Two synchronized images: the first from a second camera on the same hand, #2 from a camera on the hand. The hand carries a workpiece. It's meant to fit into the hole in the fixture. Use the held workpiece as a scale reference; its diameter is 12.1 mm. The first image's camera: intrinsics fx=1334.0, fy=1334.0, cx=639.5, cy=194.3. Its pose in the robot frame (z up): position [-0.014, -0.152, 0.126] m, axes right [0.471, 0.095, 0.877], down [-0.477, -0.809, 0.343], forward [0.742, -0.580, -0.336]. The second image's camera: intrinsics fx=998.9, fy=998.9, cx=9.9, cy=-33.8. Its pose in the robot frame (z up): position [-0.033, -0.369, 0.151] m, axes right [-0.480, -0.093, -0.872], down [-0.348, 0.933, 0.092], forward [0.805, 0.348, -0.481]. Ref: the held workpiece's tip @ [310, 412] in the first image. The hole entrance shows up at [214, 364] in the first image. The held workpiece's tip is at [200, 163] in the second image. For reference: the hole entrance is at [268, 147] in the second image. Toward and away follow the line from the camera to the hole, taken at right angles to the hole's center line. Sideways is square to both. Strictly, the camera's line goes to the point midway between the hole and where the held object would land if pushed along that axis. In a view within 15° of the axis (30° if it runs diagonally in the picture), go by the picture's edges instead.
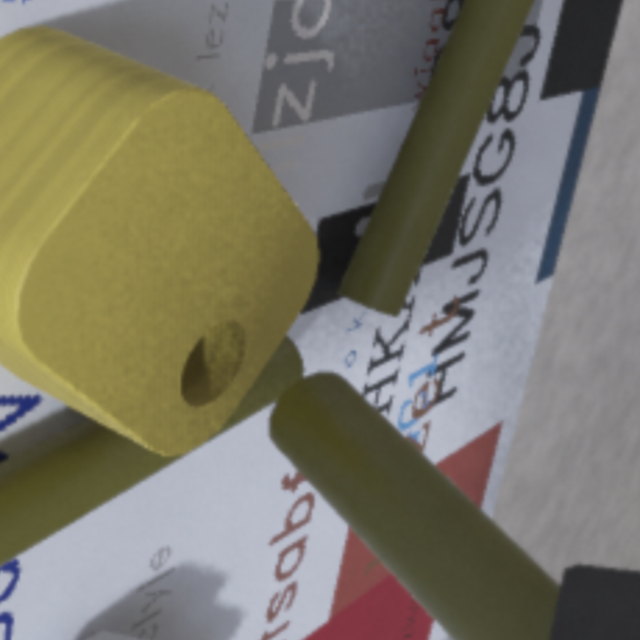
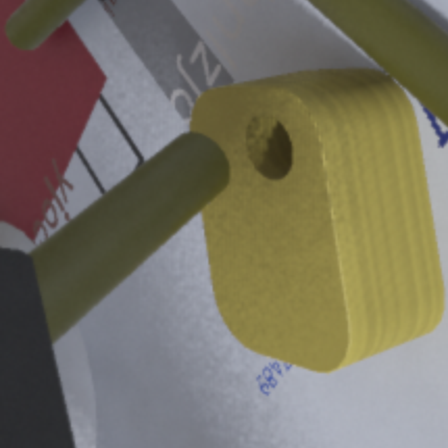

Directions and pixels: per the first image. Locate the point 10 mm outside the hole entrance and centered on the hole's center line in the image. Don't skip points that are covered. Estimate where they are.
[273, 393]
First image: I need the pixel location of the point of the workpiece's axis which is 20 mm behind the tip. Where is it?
[394, 498]
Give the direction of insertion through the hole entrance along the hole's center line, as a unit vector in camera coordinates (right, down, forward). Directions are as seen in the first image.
[-0.88, -0.34, 0.34]
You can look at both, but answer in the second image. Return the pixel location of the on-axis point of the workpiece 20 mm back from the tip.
[136, 217]
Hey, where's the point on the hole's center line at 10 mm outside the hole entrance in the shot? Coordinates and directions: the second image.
[227, 156]
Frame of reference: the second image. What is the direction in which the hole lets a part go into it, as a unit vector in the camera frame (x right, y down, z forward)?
[0.87, -0.09, 0.48]
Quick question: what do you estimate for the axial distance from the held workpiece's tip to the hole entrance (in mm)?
16.2
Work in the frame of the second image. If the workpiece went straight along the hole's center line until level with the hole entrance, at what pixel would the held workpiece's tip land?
[268, 146]
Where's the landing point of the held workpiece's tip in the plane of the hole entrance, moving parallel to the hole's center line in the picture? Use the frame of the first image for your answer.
[214, 363]
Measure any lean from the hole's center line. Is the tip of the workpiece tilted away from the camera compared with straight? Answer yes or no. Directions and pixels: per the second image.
yes
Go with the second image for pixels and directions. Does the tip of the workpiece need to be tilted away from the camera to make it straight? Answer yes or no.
no
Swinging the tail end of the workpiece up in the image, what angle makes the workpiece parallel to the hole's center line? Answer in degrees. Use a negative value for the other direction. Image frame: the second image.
+17.2
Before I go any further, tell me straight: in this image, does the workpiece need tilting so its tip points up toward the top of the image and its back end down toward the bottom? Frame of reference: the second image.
No
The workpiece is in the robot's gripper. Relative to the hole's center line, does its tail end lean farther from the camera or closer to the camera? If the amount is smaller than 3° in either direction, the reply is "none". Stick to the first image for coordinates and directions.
Closer
